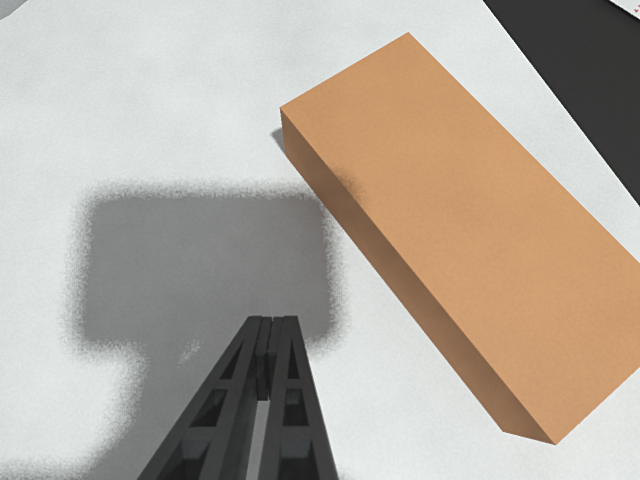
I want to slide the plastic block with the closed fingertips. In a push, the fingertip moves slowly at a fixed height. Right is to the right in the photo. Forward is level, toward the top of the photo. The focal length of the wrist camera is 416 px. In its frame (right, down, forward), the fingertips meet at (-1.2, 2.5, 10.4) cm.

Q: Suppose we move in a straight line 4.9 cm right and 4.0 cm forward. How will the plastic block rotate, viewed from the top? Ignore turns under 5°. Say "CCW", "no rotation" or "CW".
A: CW

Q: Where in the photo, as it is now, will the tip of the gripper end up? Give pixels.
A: (451, 192)

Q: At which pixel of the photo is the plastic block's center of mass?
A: (453, 222)

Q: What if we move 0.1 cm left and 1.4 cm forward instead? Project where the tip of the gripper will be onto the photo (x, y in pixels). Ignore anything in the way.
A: (272, 282)

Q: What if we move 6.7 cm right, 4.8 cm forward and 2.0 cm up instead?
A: (548, 128)
